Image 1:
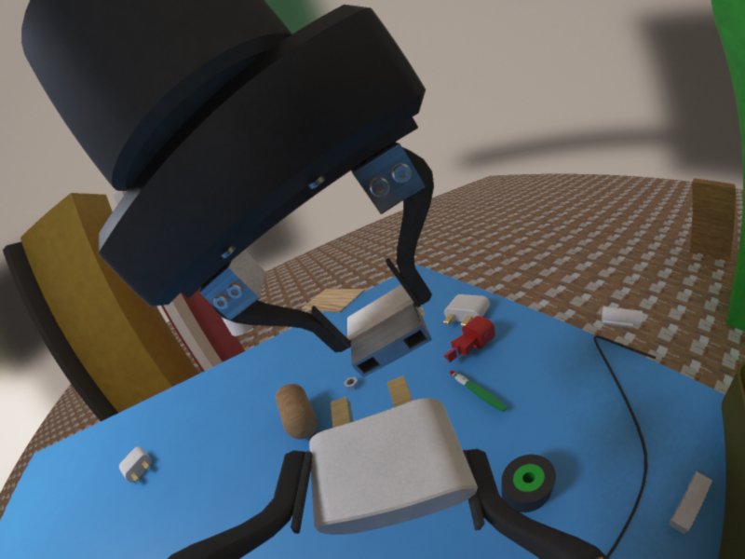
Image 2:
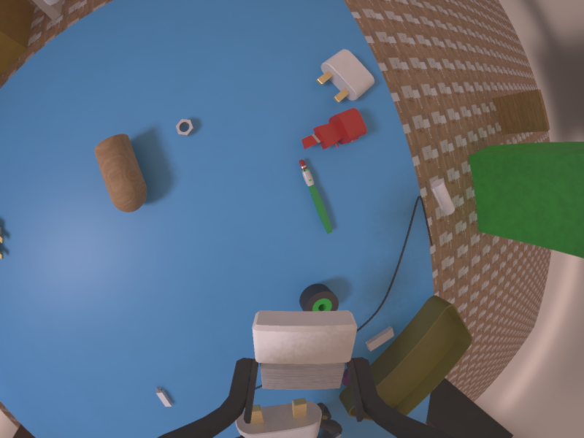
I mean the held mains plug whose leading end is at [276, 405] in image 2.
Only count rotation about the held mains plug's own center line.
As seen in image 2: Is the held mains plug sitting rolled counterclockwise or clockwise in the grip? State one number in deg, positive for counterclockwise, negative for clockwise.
-21
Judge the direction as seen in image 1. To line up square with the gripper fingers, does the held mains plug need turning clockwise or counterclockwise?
clockwise
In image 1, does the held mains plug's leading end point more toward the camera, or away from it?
away
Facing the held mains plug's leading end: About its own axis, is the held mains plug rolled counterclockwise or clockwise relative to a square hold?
clockwise
